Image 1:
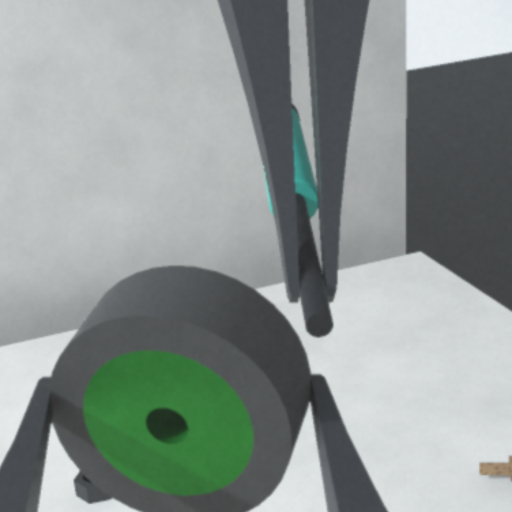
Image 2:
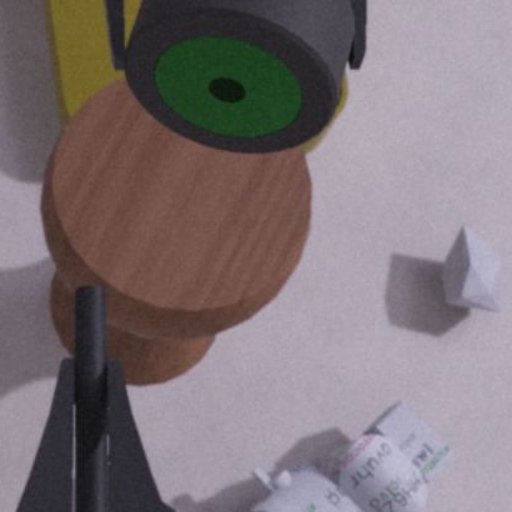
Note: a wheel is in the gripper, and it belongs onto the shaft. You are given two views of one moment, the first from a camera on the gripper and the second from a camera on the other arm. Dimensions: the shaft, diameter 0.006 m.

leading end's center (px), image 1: [196, 368]
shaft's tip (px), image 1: [319, 325]
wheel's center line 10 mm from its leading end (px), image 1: [180, 400]
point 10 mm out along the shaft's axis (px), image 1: [324, 351]
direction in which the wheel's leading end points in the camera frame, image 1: [0.26, -0.55, 0.79]
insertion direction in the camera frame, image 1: [-0.03, -0.57, 0.82]
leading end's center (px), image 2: [226, 90]
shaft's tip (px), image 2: [90, 292]
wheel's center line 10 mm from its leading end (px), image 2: [239, 48]
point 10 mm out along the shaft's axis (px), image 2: [89, 244]
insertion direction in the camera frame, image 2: [0.02, 0.94, -0.34]
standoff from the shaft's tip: 35.7 mm
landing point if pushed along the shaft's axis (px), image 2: [237, 260]
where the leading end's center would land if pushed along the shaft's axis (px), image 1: [194, 271]

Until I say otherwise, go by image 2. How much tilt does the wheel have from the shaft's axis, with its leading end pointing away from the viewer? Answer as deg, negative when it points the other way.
-2

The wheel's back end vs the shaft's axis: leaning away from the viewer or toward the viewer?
away

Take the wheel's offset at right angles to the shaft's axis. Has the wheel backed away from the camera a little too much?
No

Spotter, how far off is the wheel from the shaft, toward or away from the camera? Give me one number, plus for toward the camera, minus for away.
+11.3 mm

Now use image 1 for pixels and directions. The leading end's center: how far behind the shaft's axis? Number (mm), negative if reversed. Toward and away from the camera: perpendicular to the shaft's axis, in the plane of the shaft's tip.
-16.6

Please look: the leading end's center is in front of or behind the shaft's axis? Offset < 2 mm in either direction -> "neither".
in front
